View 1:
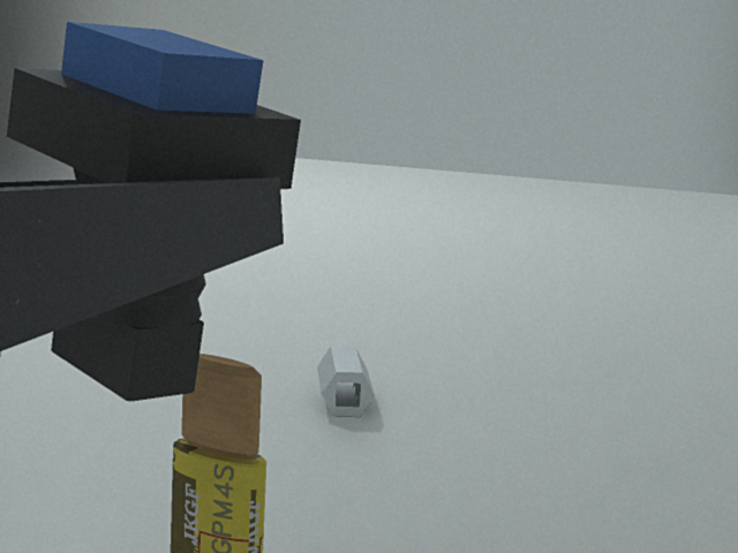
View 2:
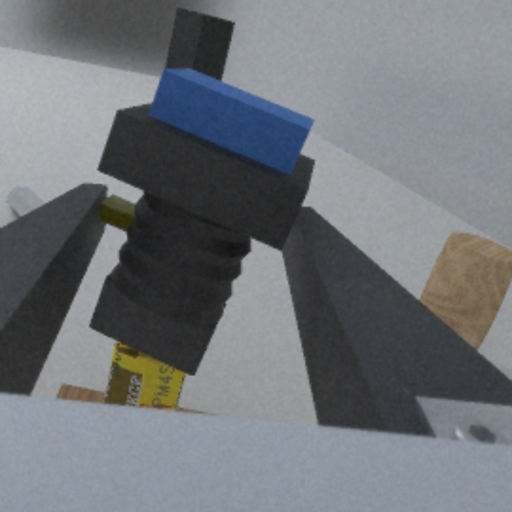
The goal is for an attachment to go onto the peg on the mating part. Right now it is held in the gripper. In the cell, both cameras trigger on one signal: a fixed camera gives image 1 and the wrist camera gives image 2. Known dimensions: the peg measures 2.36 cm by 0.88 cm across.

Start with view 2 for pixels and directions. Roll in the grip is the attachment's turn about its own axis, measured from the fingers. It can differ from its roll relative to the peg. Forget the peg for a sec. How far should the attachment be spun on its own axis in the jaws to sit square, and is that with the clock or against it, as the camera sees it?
12 degrees against the clock
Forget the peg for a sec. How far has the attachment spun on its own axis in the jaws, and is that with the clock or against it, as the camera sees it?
12 degrees with the clock
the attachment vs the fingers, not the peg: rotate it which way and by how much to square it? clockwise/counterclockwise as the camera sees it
counterclockwise, 12°
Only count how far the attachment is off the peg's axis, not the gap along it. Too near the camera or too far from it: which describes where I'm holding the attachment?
Too near the camera.
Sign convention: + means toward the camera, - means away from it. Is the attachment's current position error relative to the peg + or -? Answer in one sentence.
The error is +.
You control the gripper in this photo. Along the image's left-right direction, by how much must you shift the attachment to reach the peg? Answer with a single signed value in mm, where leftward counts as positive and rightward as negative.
-1.8 mm
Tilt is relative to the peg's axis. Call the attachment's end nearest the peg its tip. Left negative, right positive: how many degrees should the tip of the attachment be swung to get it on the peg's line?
7°
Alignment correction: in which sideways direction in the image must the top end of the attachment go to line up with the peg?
Left
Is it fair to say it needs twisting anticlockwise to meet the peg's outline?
Yes
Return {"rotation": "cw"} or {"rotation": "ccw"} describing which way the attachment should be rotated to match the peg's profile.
{"rotation": "ccw"}
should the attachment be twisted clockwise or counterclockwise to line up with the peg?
counterclockwise
